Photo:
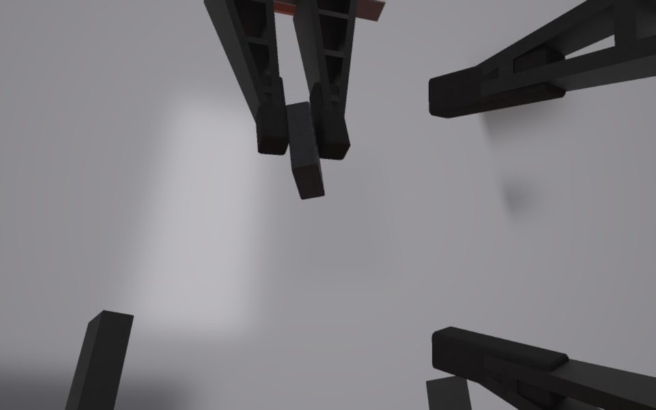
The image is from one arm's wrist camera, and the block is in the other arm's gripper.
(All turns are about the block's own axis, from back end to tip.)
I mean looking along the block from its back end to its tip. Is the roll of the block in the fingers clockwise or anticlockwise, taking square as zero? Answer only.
Clockwise

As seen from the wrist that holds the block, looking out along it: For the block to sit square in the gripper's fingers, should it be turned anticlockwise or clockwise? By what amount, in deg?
24° anticlockwise
